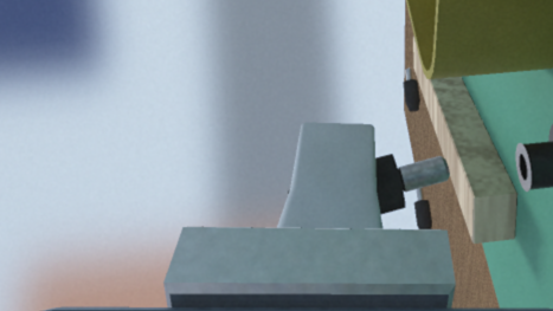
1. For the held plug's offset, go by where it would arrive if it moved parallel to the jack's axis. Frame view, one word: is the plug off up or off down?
up

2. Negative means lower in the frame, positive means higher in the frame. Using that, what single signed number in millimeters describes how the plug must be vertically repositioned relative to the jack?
-1.6 mm

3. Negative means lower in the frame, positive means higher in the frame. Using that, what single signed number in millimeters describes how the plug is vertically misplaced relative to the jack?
+1.6 mm

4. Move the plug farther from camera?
No

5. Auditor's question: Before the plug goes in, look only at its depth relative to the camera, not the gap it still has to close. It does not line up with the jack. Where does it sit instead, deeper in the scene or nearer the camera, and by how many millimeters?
Deeper in the scene, 1.7 mm

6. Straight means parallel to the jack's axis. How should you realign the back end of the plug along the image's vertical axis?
Tilt it up

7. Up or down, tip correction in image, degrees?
Down 9°
